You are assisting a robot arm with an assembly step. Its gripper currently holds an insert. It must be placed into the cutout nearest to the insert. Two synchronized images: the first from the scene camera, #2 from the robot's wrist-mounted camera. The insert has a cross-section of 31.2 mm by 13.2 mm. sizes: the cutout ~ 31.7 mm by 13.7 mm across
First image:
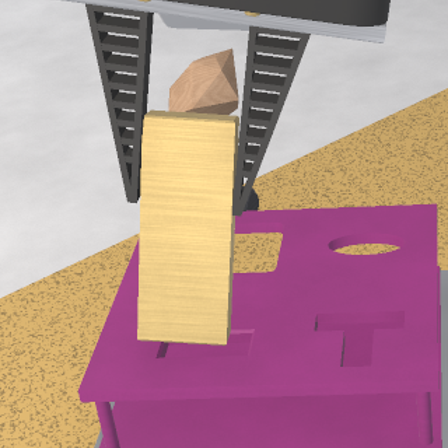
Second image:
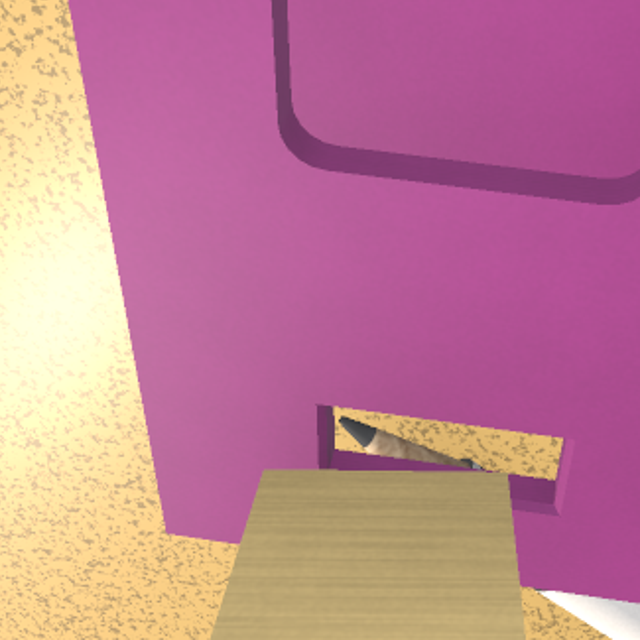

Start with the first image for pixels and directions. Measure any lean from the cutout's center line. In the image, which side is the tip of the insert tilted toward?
Left
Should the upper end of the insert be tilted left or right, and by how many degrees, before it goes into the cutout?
Left, 11 degrees
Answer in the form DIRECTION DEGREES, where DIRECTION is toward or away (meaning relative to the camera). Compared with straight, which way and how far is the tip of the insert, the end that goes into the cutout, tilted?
toward 15
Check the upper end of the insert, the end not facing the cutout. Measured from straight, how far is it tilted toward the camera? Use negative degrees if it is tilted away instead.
-15°
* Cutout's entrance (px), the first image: [206, 343]
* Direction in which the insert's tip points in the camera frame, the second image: [-0.03, -0.28, 0.96]
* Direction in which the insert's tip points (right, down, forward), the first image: [-0.07, 0.97, 0.24]
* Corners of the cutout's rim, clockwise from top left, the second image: [324, 410], [566, 444], [553, 510], [326, 478]
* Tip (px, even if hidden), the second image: [386, 511]
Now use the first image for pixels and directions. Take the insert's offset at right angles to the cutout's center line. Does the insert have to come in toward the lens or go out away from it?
out
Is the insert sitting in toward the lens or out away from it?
in
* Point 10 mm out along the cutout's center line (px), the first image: [202, 320]
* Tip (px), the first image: [184, 337]
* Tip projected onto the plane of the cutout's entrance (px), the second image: [394, 474]
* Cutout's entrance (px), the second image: [441, 461]
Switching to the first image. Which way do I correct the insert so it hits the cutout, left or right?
right
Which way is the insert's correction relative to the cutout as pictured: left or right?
Right
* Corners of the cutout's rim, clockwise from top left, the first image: [166, 333], [252, 330], [247, 353], [159, 356]
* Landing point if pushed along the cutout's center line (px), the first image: [187, 350]
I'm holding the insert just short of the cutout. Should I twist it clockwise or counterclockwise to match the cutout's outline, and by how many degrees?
Clockwise, 3 degrees.
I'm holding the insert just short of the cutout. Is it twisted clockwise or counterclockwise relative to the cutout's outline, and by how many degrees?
Counterclockwise, 3 degrees.
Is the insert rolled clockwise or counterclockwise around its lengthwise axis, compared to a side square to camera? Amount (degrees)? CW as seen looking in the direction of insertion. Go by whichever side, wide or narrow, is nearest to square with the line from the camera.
Clockwise, 8°
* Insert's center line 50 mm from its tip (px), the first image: [188, 200]
